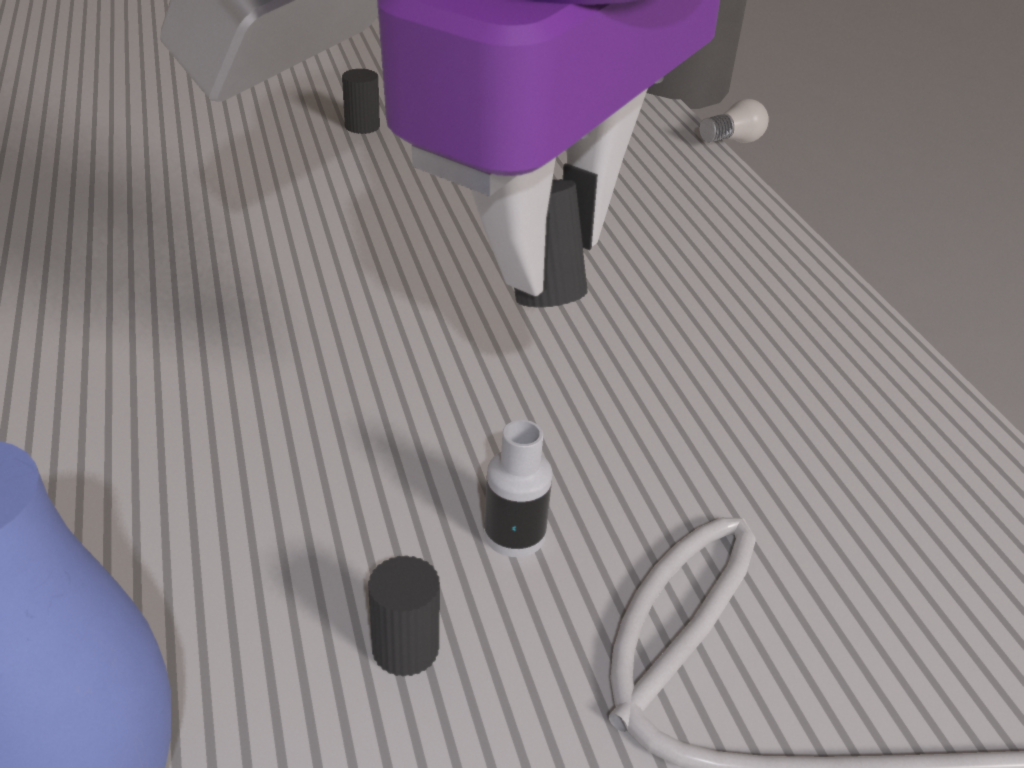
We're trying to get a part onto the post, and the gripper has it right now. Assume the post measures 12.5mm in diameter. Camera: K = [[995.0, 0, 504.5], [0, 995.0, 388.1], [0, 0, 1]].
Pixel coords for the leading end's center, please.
(551, 295)
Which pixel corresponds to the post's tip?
(523, 432)
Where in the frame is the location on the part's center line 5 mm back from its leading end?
(549, 278)
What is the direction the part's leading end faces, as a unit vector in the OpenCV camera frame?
[0.14, 0.91, 0.38]
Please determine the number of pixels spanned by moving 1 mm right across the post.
3.3
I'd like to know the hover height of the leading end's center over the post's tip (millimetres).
49.8 mm
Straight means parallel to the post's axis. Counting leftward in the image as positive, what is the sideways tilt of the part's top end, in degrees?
12°
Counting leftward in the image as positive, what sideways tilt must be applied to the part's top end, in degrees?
-12°
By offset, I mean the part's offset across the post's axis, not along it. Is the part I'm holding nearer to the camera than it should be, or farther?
It's farther than it should be.
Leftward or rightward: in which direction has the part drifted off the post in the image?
Rightward
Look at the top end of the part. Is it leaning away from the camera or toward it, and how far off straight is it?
Away from the camera, 16 degrees
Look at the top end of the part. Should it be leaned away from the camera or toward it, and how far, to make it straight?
Toward the camera, 16 degrees
